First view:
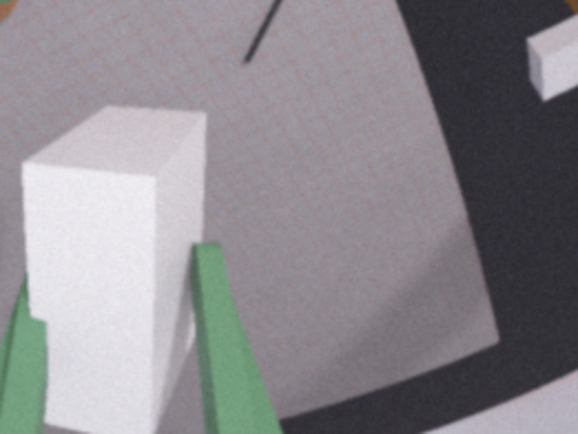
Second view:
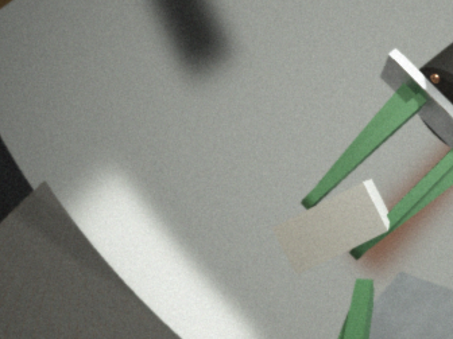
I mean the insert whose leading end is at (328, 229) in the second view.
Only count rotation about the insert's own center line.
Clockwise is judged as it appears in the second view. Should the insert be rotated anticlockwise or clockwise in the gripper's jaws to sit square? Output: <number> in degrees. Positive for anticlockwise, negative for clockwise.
18
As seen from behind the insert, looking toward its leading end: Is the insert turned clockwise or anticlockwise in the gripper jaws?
Anticlockwise
